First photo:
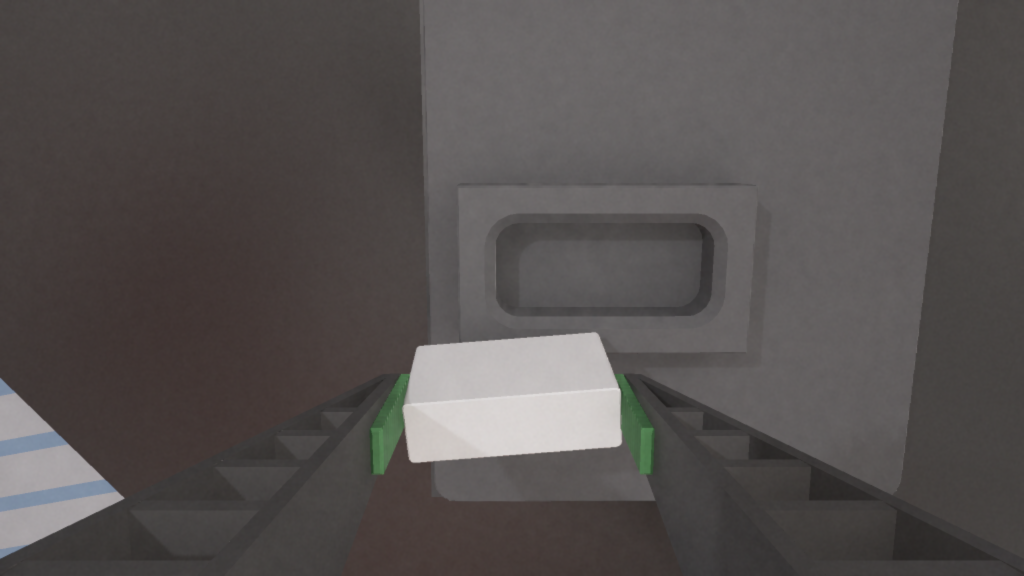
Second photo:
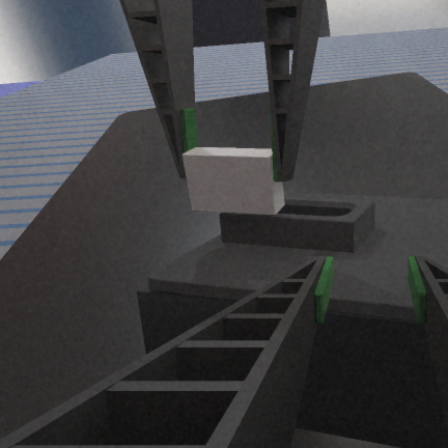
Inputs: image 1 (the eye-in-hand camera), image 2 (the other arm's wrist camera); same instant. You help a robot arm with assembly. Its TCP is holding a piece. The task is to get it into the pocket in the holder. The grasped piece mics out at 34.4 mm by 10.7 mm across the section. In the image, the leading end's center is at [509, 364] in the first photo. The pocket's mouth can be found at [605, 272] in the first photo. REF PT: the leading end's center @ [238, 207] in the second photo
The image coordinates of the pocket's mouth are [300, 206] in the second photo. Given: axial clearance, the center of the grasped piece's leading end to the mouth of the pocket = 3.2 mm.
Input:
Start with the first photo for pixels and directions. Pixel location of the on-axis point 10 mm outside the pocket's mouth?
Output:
[613, 281]
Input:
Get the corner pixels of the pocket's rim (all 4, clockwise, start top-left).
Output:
[494, 224], [718, 224], [713, 318], [495, 318]
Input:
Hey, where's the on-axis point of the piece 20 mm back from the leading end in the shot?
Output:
[513, 417]
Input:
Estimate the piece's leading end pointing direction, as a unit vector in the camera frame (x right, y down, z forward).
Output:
[-0.03, -0.33, 0.94]
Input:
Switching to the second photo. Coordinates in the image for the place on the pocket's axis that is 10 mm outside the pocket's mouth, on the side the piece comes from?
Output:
[299, 183]
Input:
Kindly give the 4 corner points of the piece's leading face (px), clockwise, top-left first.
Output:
[191, 210], [205, 200], [285, 204], [275, 215]
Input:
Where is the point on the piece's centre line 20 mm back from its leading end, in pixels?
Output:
[231, 158]
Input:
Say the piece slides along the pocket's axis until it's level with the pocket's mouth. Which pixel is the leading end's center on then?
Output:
[239, 215]
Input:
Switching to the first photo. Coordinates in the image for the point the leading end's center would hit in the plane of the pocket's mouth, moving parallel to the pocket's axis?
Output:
[509, 359]
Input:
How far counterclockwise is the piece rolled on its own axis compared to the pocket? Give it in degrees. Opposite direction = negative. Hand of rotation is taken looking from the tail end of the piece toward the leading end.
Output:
4
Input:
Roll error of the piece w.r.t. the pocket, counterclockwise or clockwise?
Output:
Counterclockwise
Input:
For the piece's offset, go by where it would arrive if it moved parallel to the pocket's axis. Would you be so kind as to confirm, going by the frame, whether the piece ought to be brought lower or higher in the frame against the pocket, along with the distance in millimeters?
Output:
Higher, 17 mm
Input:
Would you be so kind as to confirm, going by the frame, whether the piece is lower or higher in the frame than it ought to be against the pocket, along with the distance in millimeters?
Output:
Lower, 17 mm
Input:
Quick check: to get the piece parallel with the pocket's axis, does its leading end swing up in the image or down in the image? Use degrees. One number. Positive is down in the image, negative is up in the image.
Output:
8
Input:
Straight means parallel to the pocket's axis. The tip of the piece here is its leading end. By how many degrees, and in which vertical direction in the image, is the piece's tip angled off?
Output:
8° up
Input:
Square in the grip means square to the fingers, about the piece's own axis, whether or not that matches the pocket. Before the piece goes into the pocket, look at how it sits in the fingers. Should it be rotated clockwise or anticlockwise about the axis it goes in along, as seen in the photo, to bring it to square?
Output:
It should be rotated clockwise.
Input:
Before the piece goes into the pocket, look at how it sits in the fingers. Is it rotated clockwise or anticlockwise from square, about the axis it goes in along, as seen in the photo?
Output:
It's rotated anticlockwise from square.
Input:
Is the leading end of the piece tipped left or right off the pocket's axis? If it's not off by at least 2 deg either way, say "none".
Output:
none
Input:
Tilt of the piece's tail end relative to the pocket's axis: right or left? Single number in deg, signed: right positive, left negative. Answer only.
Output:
1
